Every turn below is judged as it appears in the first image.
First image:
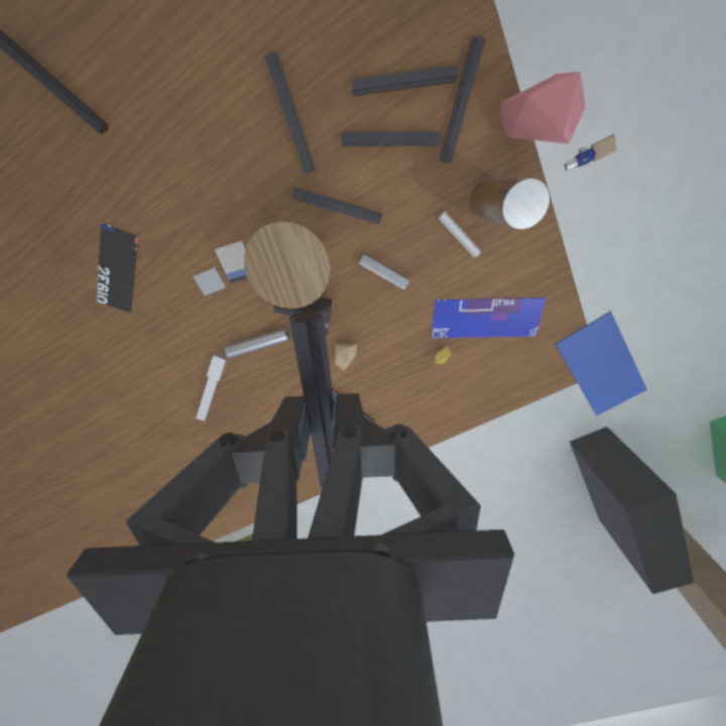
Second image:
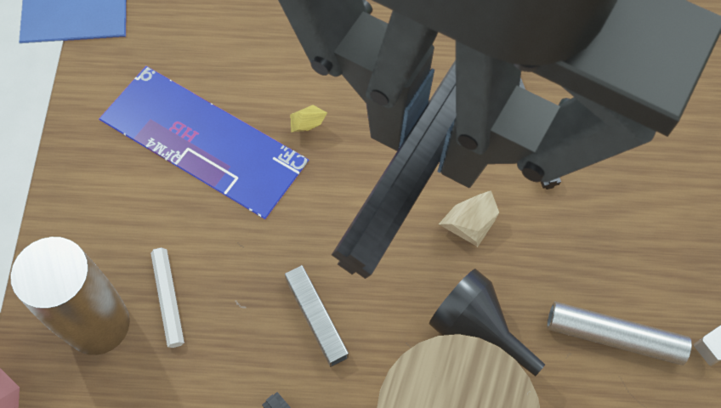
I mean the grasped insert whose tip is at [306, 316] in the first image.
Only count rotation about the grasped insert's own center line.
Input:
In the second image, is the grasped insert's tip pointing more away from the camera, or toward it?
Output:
toward
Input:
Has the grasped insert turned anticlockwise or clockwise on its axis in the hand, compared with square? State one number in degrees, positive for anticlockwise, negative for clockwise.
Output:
-19
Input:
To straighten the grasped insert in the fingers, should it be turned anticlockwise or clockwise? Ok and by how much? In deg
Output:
anticlockwise, 19°
